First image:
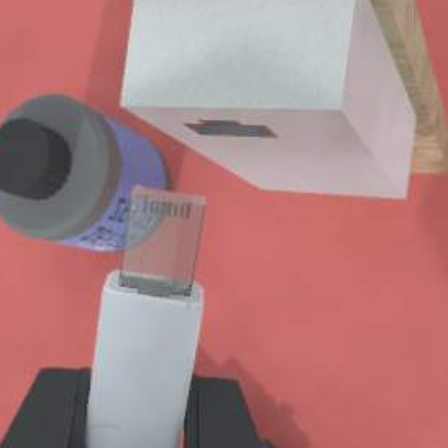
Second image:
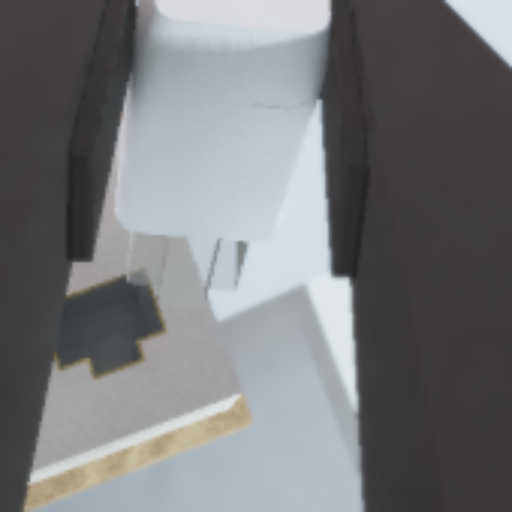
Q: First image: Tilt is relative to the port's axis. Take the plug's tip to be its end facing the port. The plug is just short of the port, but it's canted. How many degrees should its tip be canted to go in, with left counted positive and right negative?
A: +2°
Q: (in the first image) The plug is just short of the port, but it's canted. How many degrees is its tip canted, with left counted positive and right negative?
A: -2°
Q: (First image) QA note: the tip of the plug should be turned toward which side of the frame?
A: Left
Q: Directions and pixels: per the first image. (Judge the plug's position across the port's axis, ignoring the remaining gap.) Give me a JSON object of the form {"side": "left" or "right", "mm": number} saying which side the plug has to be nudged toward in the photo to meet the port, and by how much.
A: {"side": "right", "mm": 8}
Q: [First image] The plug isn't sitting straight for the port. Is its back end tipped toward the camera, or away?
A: Away
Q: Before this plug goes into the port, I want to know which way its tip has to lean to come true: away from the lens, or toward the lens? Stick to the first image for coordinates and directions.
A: Away from the lens
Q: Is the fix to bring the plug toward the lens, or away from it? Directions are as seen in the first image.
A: Toward the lens, 5 mm.
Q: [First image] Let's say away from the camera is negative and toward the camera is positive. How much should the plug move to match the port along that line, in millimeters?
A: +5 mm
